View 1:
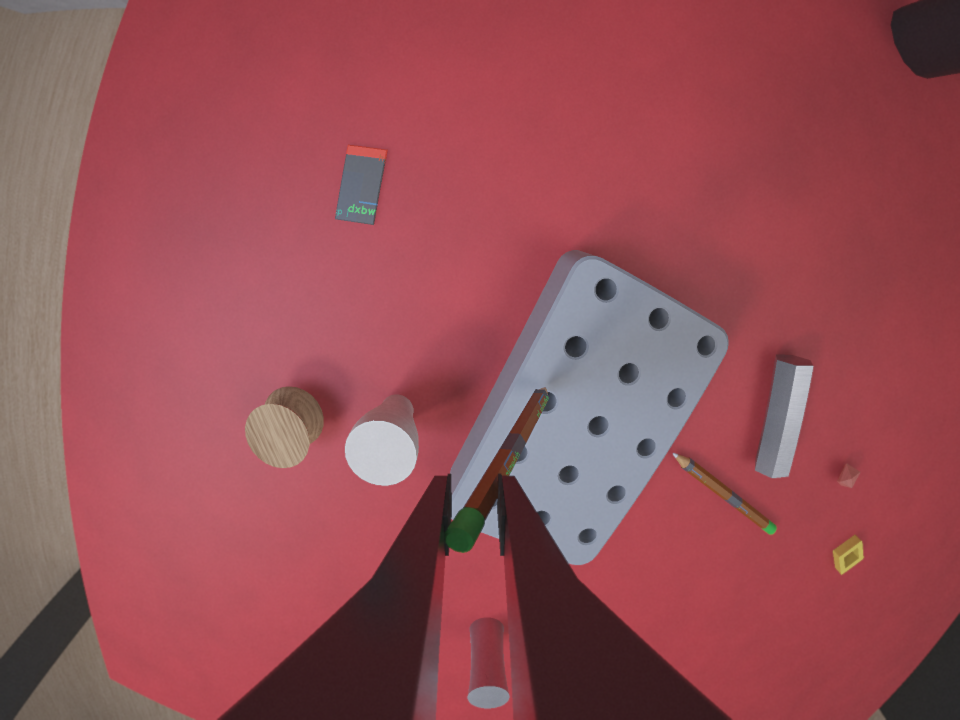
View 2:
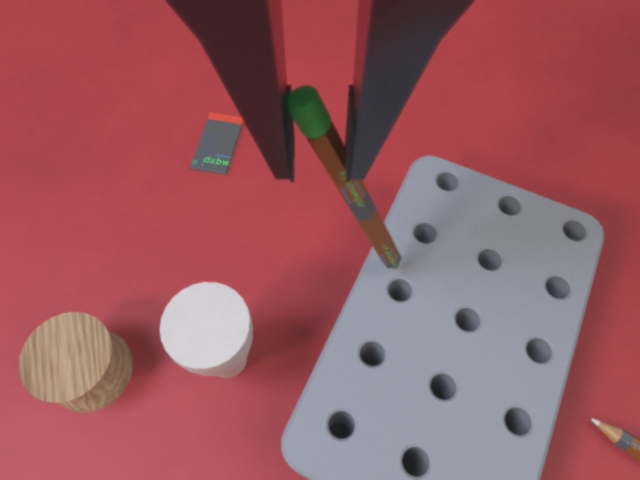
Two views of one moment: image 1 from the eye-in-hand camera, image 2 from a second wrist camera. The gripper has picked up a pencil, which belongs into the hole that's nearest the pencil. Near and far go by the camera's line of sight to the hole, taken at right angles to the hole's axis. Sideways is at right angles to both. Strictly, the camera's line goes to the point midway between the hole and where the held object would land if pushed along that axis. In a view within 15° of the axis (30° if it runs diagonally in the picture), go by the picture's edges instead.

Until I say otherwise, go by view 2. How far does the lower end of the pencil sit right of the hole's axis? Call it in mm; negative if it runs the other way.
-4.0

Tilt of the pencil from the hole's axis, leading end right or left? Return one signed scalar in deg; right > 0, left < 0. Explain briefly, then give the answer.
Leading end at [397, 269]
50 mm back along its center line: [369, 219]
If it were straight, that would be at [416, 212]
The difference has a component of 42.0 px left
At about 2.95 px/mm, that's 42.0 / 2.95 = 14.2 mm
Its back end leans asin(14.2 / 50) = 16° that way, so its leading end points right
So: 16

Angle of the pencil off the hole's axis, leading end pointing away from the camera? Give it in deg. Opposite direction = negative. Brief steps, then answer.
Leading end at [397, 269]
50 mm back along its center line: [369, 219]
If it were straight, that would be at [416, 212]
The difference has a component of 18.8 px closer to the camera
At about 2.57 px/mm, that's 18.8 / 2.57 = 7.3 mm
Its back end leans asin(7.3 / 50) = 8° that way, so its leading end points farther from the camera
So: 8

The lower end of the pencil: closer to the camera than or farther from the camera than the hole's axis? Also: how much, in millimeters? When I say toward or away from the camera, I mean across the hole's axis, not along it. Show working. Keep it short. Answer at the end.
View 2: leading end at [397, 269], hole at [400, 289]
View 1: leading end at [545, 387], hole at [546, 402]
Let g be the gap along the axis, d the offset away from view 2's camera, and s the offset to the right in view 2
s ≈ -4.0 mm
In view 2 it looks 7.4 mm out along the axis: 0.38 g + 0.93 d + 0.02 s = 7.4
In view 1 it looks -6.5 mm out along the axis: 0.39 g - 0.66 d + 0.64 s = -6.5
Solving: g = 2.1 mm, d = 7.2 mm
So: Farther, 7.2 mm
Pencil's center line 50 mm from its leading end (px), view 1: [519, 433]
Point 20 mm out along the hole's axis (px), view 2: [407, 271]
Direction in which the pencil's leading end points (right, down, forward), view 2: [0.32, 0.39, 0.86]
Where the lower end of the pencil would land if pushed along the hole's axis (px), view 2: [396, 271]
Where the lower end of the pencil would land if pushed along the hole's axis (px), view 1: [544, 386]

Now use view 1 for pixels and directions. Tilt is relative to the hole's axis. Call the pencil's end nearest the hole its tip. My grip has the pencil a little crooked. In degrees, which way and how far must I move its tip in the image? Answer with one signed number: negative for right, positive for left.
18°

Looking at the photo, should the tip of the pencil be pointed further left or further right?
It should be pointed further left.
